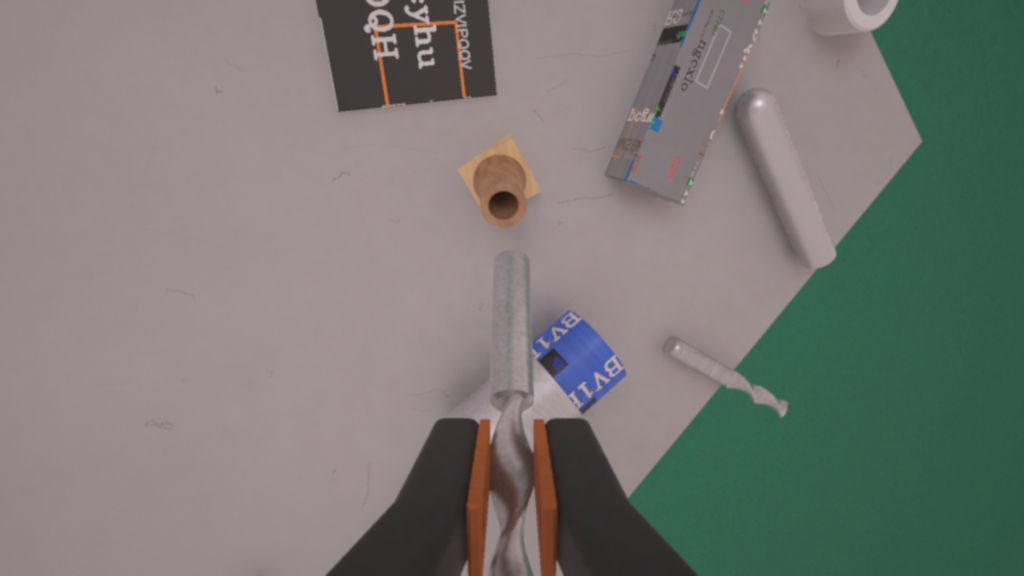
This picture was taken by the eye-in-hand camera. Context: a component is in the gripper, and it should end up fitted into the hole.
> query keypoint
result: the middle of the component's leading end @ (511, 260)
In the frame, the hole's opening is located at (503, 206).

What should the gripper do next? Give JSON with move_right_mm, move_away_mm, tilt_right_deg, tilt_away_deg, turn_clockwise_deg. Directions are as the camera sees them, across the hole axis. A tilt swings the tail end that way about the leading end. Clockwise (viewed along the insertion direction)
{"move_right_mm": 0.1, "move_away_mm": 0.1, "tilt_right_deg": 7, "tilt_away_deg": -20, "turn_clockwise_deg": 0}
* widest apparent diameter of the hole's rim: 30 px
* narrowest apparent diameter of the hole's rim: 29 px
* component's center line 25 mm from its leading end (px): (511, 342)
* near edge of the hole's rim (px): (501, 191)
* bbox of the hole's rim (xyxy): [488, 191, 518, 220]
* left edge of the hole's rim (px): (488, 208)
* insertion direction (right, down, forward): [-0.07, -0.48, 0.87]
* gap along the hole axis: 38.0 mm
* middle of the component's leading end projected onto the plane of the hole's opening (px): (503, 205)
